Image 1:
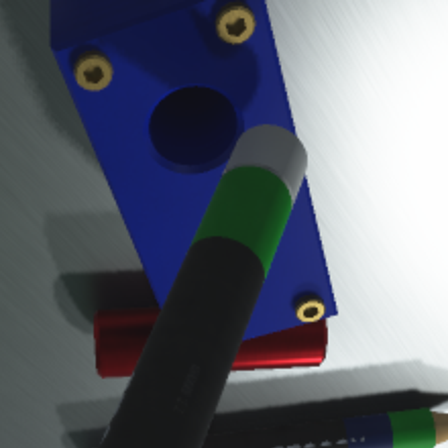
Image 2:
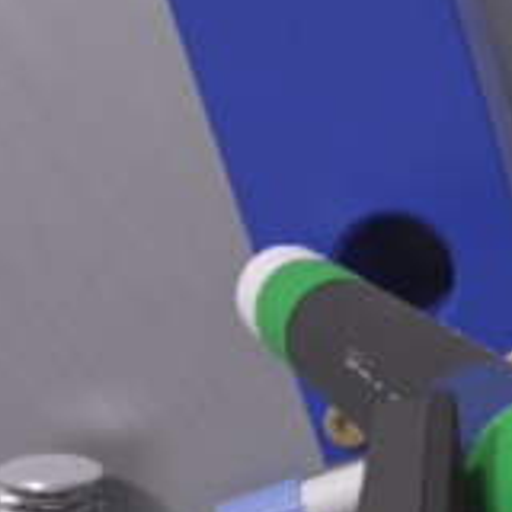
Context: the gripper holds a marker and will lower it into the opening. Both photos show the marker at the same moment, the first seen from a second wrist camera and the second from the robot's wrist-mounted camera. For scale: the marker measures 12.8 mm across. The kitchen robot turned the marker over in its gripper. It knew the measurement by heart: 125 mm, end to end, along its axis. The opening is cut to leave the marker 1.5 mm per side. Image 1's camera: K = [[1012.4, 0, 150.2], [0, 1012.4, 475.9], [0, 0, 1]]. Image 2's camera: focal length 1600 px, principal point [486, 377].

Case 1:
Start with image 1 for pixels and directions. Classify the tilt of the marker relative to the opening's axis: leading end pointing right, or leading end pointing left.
right
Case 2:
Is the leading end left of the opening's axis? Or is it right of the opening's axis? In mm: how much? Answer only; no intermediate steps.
12.6 mm right
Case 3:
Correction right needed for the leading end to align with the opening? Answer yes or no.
no
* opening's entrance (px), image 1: [193, 130]
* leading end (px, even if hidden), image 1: [272, 154]
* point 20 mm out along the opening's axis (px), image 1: [204, 199]
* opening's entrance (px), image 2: [394, 277]
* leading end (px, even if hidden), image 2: [286, 295]
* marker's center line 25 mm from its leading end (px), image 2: [331, 327]
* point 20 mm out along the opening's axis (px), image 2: [375, 307]
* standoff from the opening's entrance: 9.4 mm
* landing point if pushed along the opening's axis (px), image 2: [298, 281]
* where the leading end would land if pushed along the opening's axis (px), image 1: [265, 123]
